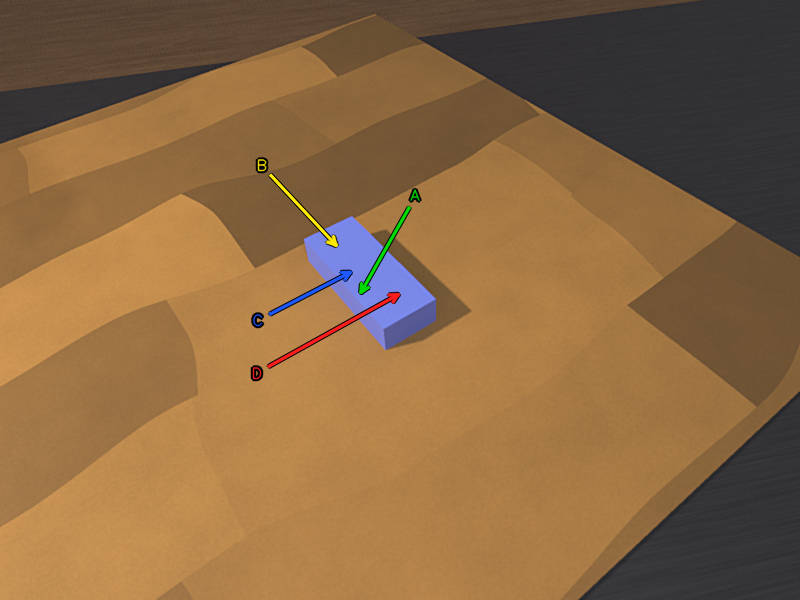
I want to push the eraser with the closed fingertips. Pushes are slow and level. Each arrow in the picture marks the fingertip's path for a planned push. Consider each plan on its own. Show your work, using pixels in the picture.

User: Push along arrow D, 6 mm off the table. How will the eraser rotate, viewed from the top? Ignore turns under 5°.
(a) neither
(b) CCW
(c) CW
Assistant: Center of mass: (367, 278)
Path: (268, 366) to (398, 294)
Looking along the push, its line passes 13 mm right of the center of mass.
Pushing on the right turns it counterclockwise.
Answer: b

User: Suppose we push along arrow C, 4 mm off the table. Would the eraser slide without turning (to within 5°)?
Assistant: Center of mass: (367, 278)
Path: (270, 313) to (350, 272)
Looking along the push, its line passes 7 mm left of the center of mass.
Pushing on the left turns it clockwise.
Answer: No
